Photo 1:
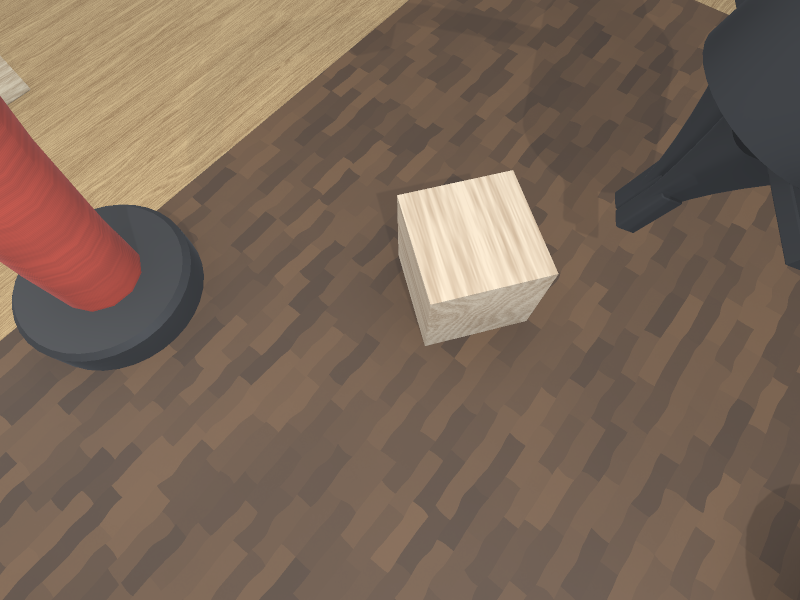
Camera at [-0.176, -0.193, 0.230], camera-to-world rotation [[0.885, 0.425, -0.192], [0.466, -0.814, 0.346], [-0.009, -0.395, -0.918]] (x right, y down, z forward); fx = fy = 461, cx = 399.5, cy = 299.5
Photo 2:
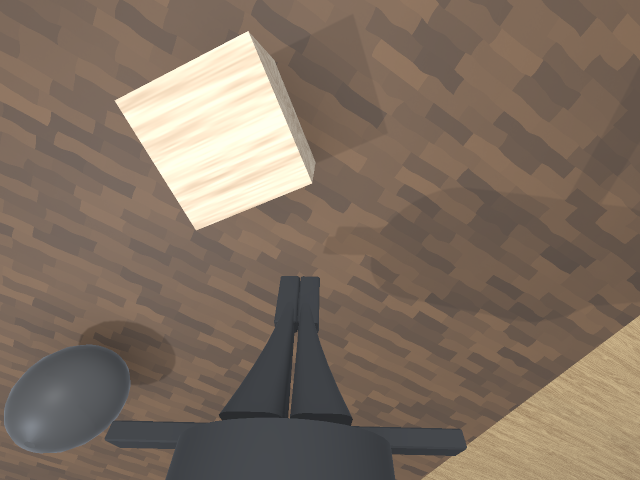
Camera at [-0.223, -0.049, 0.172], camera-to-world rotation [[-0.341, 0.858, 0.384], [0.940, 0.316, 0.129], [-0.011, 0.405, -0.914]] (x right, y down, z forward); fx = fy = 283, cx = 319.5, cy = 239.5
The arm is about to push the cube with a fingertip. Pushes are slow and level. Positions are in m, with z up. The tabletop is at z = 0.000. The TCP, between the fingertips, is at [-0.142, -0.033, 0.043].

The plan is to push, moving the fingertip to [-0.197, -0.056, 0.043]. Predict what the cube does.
It slides, and turns counterclockwise by about 15° (seen from above).

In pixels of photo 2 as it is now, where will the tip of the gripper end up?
[289, 168]

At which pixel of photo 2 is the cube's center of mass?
[238, 138]

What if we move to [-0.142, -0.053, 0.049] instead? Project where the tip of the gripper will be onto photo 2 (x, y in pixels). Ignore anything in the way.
[260, 277]

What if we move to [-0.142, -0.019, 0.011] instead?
[324, 261]

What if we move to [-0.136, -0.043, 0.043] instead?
[279, 284]
